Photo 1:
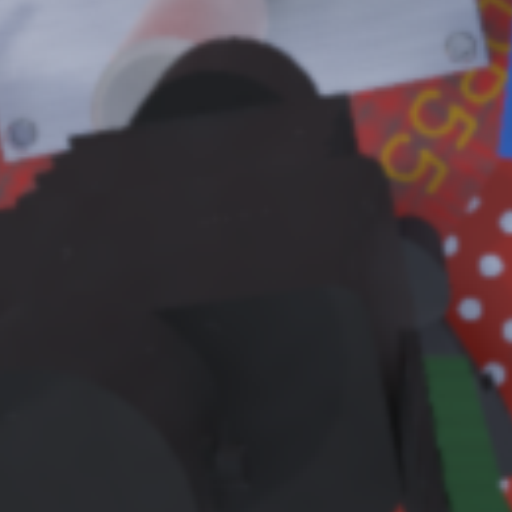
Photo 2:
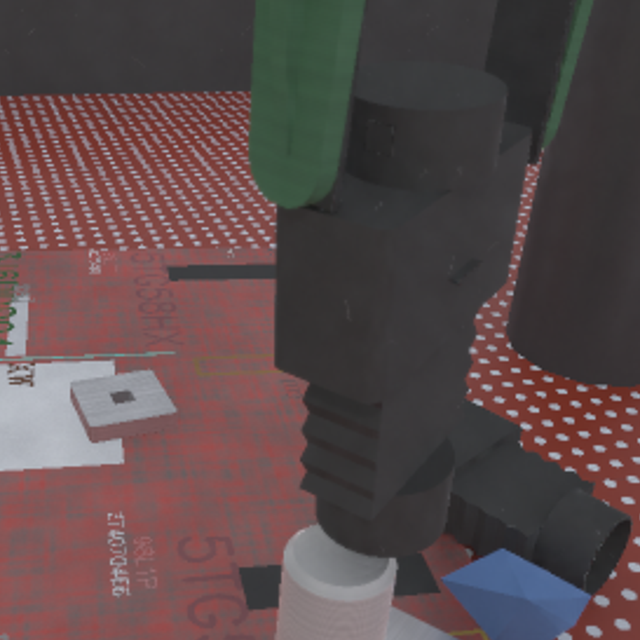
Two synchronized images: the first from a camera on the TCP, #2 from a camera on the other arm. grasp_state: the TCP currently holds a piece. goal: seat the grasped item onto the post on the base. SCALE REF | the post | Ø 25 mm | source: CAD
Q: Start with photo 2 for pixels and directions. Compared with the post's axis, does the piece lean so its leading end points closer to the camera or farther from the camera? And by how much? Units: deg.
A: 4° farther
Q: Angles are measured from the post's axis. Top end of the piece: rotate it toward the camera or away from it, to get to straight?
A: Away
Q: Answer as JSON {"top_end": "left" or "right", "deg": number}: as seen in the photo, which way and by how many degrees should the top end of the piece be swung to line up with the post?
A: {"top_end": "right", "deg": 2}
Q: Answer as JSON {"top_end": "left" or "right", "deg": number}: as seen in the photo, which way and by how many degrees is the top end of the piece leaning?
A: {"top_end": "left", "deg": 2}
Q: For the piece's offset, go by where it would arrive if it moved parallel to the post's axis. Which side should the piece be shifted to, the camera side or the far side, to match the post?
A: The camera side, 10 mm.
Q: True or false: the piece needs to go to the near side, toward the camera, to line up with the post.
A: True
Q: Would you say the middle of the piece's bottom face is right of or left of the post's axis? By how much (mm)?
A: 7 mm right
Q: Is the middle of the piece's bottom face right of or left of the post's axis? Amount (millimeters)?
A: 7 mm right
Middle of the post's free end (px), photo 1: (164,117)
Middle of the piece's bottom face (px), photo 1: (237,127)
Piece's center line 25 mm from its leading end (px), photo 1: (206,192)
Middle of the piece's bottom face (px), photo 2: (380,511)
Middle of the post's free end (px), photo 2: (341,553)
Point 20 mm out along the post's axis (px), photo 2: (350,479)
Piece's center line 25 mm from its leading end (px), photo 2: (388,422)
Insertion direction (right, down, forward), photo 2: [-0.06, 0.87, 0.49]
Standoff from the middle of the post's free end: 5 mm
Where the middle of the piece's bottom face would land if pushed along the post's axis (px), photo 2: (377,528)
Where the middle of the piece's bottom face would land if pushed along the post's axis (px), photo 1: (240,117)
